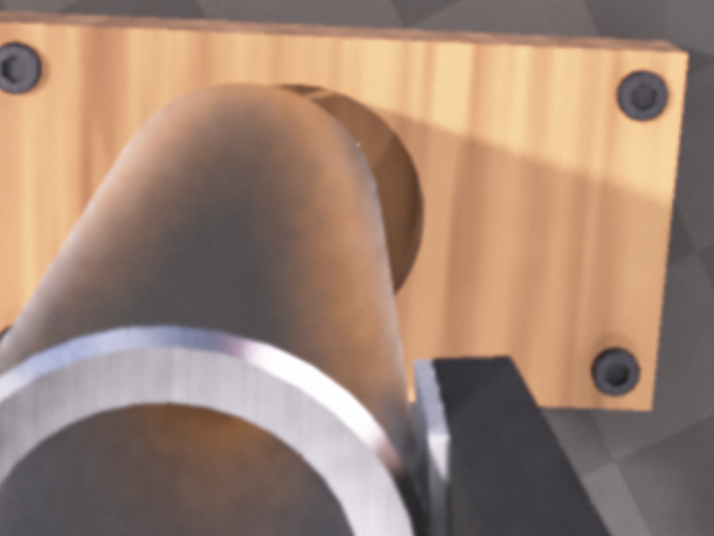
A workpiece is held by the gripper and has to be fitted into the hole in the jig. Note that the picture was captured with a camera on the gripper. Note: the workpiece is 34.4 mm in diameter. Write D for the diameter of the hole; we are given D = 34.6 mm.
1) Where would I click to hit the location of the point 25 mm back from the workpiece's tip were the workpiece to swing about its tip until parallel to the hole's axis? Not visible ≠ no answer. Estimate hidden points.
(235, 266)
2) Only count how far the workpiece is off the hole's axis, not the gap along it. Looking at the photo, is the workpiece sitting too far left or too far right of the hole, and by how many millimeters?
Too far left, 6.1 mm
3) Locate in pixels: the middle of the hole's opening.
(293, 216)
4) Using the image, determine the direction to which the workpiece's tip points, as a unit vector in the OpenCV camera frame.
[-0.02, -0.31, 0.95]
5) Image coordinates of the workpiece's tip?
(243, 220)
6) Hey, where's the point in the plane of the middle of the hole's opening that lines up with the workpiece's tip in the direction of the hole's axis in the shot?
(246, 203)
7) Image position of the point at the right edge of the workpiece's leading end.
(380, 220)
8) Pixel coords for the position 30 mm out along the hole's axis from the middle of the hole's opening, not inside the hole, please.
(290, 269)
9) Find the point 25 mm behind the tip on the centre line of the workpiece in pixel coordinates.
(234, 266)
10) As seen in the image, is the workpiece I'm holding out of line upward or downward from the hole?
upward
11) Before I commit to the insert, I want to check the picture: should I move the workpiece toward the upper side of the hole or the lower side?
Move it toward the lower side in the picture.
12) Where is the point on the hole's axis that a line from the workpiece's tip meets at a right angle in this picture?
(292, 234)
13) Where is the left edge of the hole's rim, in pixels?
(161, 217)
